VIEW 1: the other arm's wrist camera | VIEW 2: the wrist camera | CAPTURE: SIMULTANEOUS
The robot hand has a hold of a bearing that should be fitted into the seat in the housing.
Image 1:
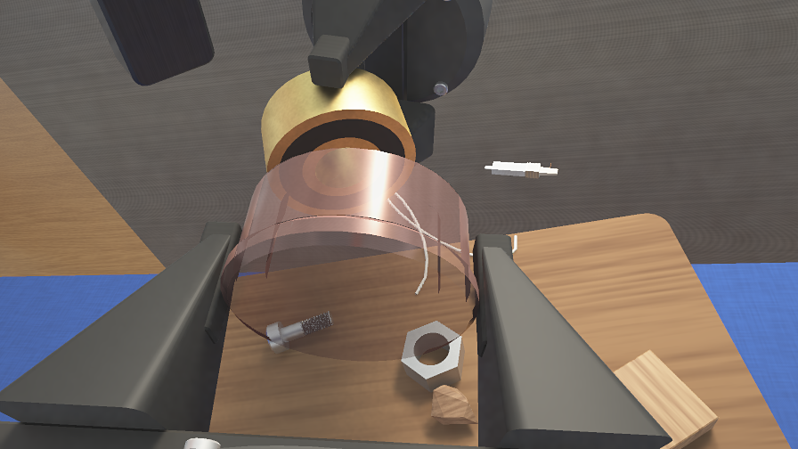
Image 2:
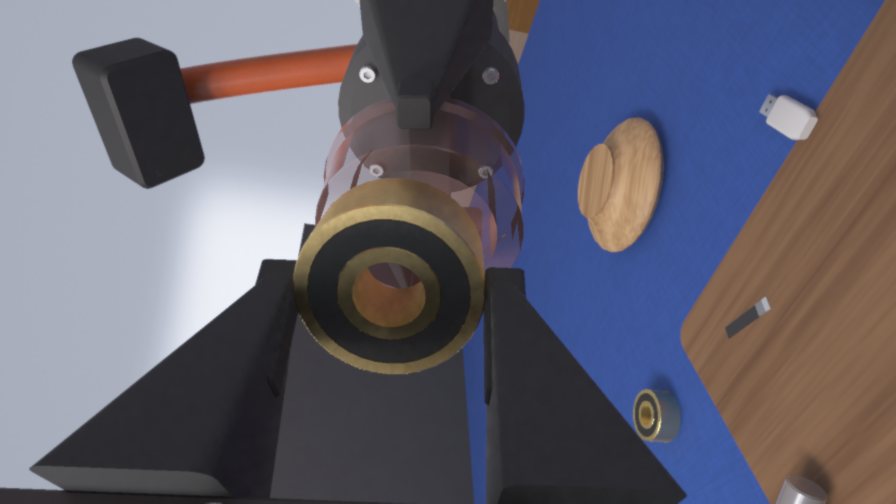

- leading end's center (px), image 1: (343, 168)
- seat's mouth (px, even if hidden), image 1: (360, 224)
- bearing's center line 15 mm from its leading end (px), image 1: (333, 129)
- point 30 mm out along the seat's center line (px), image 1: (369, 138)
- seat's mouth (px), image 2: (419, 236)
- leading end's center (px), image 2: (398, 260)
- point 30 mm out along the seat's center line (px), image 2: (409, 327)
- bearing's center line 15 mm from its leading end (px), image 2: (389, 291)
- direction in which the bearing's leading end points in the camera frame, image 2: [0.03, -0.41, 0.91]
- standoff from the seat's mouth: 15 mm
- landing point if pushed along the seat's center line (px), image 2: (404, 219)
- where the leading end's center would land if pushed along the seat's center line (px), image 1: (336, 214)

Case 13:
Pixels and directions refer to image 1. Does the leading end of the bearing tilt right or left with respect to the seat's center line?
right

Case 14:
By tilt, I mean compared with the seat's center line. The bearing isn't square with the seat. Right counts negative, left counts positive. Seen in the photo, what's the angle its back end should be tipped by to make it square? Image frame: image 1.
-16°

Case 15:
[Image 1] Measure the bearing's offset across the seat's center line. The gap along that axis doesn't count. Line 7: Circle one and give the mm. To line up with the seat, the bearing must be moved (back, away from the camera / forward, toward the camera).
Back, away from the camera, 3 mm

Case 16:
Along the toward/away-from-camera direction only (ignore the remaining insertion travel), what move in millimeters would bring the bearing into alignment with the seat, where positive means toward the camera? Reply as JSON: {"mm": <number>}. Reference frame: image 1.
{"mm": -3}

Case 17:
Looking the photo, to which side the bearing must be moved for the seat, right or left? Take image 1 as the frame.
Right

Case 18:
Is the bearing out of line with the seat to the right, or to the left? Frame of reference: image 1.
left

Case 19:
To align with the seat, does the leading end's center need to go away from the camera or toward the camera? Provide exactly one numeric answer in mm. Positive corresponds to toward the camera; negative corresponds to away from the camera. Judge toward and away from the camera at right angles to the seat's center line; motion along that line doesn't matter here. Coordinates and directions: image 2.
-5

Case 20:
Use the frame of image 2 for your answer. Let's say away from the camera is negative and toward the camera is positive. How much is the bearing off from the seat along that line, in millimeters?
+5 mm

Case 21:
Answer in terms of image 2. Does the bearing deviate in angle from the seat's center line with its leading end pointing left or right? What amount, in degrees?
right, 2°
